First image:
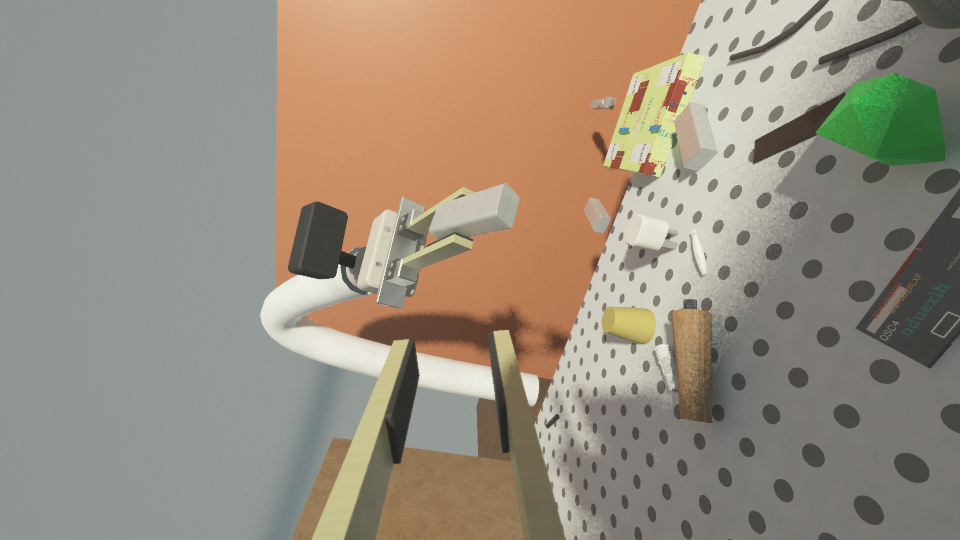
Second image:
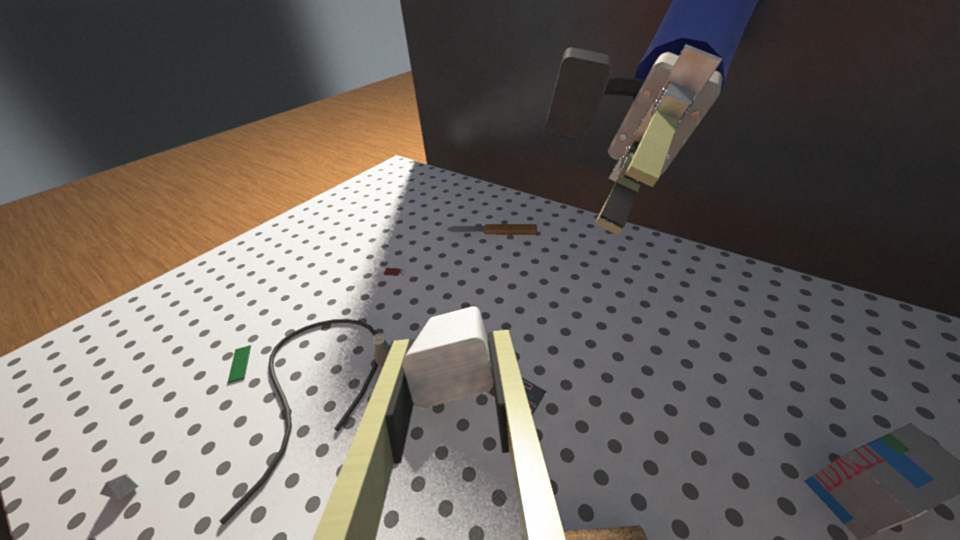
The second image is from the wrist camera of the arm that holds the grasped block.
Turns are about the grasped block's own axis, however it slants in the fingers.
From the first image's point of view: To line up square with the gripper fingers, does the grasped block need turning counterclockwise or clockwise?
counterclockwise
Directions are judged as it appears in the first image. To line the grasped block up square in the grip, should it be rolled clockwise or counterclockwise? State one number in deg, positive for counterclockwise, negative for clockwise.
+9
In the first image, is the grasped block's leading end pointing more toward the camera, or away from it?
toward
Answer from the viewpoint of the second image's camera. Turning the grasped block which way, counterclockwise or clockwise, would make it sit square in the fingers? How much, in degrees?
clockwise, 9°
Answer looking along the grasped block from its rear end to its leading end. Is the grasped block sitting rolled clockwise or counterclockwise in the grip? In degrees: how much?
counterclockwise, 9°
